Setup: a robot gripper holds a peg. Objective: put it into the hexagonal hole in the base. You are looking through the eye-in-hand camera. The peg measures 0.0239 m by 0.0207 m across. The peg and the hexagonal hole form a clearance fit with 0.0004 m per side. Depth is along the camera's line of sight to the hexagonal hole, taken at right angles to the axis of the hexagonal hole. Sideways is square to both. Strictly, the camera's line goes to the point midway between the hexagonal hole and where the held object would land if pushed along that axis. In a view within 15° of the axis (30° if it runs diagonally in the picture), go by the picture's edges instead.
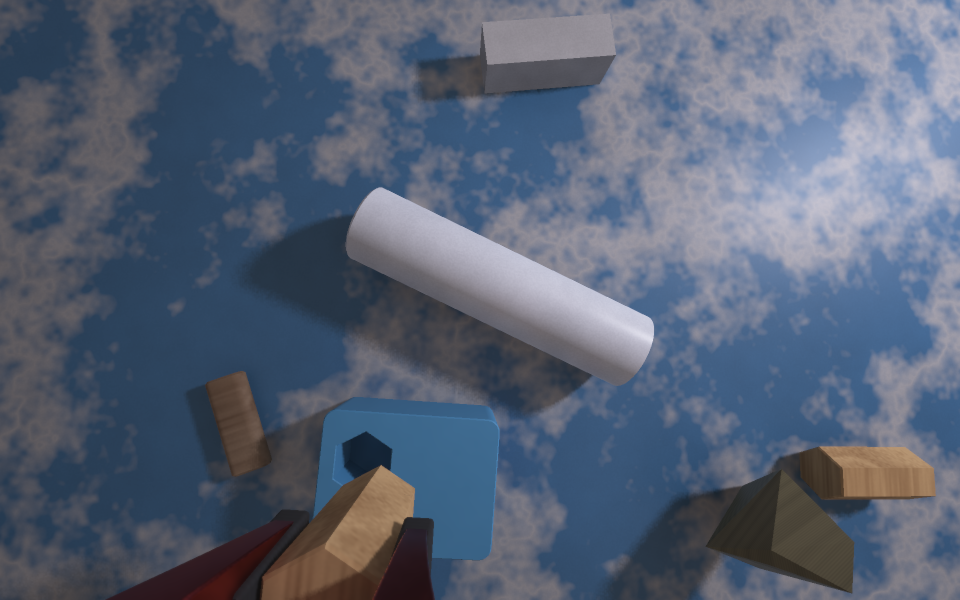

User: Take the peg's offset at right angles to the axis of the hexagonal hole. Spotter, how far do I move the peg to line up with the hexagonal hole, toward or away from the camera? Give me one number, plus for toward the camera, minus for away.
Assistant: -8.7 mm

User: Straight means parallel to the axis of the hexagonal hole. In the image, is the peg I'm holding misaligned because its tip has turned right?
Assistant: Yes

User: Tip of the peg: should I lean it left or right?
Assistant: Left.

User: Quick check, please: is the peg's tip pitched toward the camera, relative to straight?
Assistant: No
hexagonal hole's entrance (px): (362, 464)
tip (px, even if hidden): (377, 507)
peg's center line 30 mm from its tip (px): (343, 570)
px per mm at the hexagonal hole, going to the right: 2.5
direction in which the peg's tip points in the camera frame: [-0.04, 0.12, 0.99]

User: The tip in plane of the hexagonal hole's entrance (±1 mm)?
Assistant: no
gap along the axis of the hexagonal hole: 39.3 mm
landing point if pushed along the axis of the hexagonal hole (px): (400, 459)
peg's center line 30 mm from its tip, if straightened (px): (345, 577)
